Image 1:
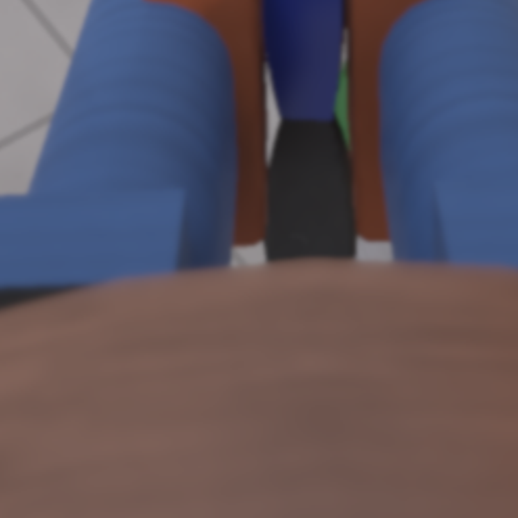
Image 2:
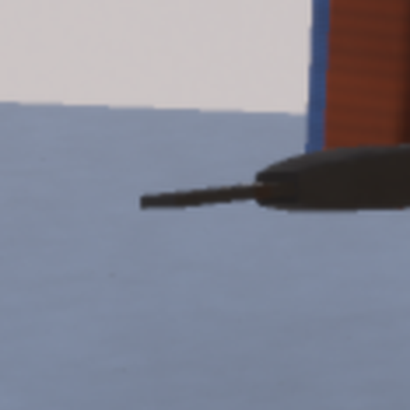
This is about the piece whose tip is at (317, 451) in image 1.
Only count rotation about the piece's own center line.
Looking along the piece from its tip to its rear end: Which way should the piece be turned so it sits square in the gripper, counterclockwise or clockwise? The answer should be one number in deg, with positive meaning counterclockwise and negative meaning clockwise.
-8
